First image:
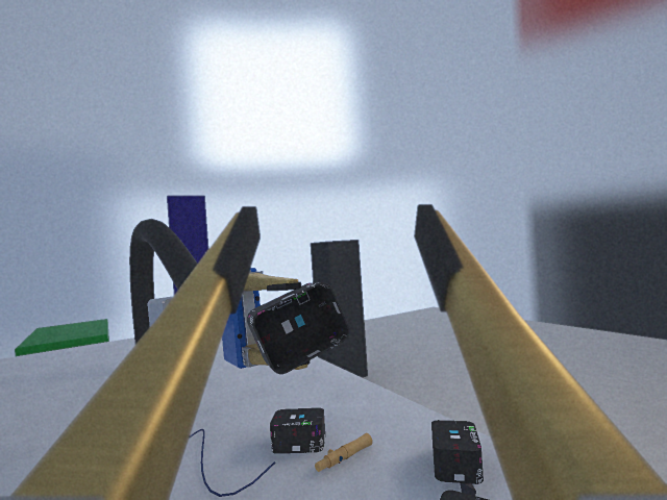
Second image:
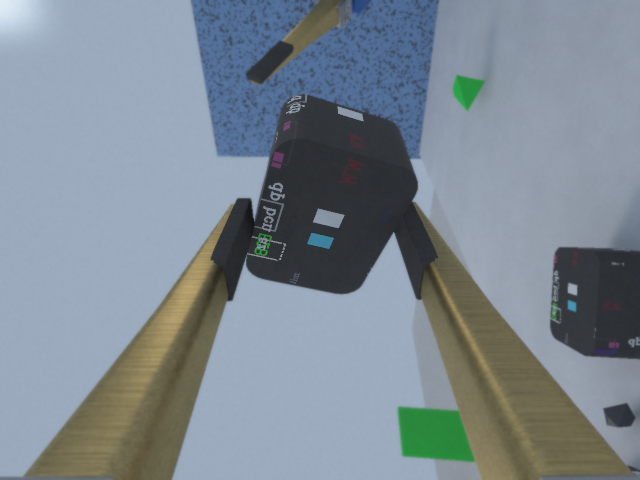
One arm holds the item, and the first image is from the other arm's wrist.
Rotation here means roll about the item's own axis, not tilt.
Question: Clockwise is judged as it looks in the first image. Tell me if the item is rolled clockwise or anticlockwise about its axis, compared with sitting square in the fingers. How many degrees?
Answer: 18° anticlockwise
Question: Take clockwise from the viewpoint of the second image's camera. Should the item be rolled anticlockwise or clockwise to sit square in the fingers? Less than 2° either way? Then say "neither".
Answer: anticlockwise
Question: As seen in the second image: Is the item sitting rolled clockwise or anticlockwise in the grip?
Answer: clockwise
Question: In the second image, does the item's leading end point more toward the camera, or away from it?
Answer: away
